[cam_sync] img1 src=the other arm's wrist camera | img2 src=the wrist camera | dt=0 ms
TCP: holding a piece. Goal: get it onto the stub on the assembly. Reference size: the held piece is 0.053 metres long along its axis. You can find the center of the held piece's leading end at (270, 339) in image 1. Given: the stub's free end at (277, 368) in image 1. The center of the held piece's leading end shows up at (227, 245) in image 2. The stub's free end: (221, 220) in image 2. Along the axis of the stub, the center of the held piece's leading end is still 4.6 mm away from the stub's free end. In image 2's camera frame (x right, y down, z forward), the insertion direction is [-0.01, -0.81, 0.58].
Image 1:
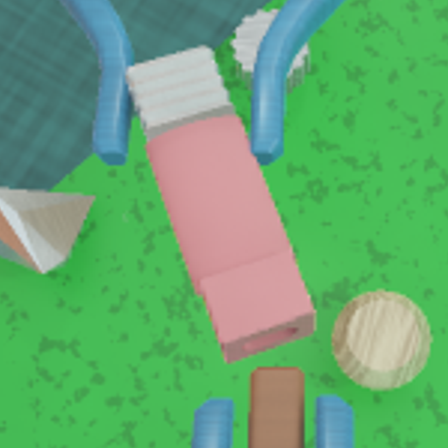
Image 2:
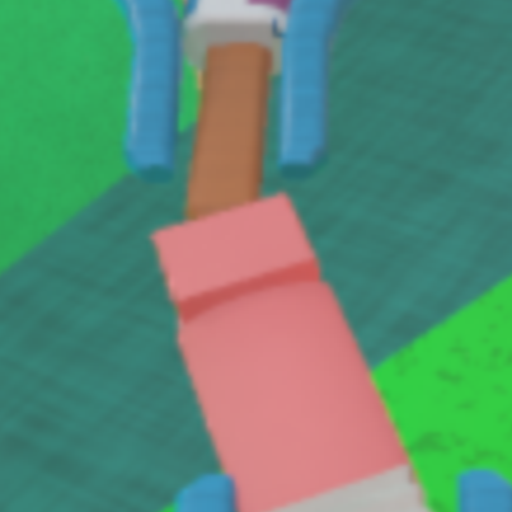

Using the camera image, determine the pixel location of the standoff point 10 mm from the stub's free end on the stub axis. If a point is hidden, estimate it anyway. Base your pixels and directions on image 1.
(278, 311)

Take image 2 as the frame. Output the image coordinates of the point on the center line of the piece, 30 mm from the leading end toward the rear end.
(306, 441)

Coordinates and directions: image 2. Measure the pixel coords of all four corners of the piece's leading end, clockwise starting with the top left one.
(151, 231), (286, 191), (298, 258), (171, 297)

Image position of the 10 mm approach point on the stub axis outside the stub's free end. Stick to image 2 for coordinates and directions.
(214, 288)

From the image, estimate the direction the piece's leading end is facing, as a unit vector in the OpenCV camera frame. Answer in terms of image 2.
[-0.36, -0.70, 0.62]

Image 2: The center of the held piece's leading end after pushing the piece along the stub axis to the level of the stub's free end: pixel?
(230, 214)

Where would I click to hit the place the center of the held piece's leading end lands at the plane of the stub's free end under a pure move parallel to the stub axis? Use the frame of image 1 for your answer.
(269, 366)

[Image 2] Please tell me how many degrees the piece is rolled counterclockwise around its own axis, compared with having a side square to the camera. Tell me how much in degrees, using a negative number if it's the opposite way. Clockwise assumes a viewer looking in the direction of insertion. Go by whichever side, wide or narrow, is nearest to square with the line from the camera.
-6

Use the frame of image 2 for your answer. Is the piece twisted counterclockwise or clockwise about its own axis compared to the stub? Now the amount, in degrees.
Counterclockwise, 2°

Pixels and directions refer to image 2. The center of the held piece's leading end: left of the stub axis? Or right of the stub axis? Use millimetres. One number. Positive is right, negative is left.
1.0

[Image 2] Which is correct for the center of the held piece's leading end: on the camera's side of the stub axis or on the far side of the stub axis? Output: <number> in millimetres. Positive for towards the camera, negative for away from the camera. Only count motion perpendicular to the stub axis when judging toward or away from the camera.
1.3

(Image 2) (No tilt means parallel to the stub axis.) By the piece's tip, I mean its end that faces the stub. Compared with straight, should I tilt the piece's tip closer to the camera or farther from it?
Closer to the camera.

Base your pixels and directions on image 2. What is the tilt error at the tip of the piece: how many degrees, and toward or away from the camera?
10° away from the camera

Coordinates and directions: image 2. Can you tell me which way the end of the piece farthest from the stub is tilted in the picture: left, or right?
Right

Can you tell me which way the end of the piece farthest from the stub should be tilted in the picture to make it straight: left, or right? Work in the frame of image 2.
Left

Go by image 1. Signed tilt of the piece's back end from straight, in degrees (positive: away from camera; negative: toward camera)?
-4°
